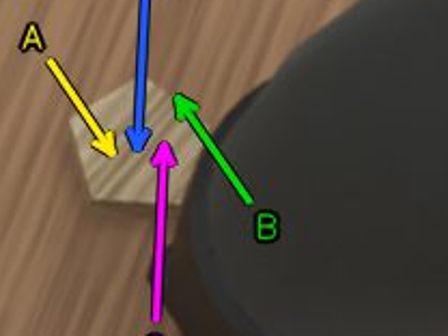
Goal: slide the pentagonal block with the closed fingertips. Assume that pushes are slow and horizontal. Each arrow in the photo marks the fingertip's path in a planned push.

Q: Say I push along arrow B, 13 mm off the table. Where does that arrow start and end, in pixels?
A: From (249, 201) to (178, 98)

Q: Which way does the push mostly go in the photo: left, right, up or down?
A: up

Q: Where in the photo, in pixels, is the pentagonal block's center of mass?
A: (136, 153)

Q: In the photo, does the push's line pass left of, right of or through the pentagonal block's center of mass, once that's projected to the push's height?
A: Right of it

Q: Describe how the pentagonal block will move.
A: It slides, and turns counterclockwise by about 40° (seen from above).
